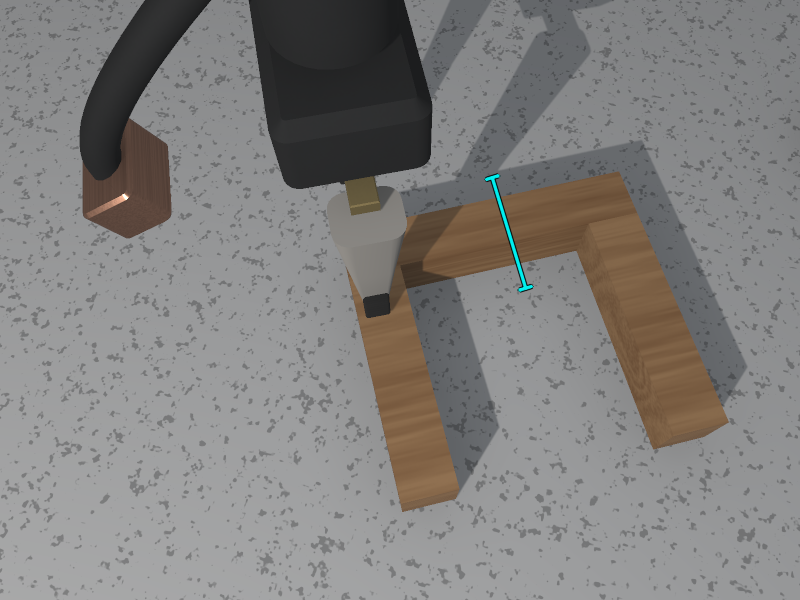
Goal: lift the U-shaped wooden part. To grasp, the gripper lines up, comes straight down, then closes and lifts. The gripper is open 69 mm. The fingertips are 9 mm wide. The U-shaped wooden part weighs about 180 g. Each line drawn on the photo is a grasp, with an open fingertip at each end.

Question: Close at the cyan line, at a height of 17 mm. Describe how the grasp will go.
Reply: It's held firmly, and lifts cleanly.
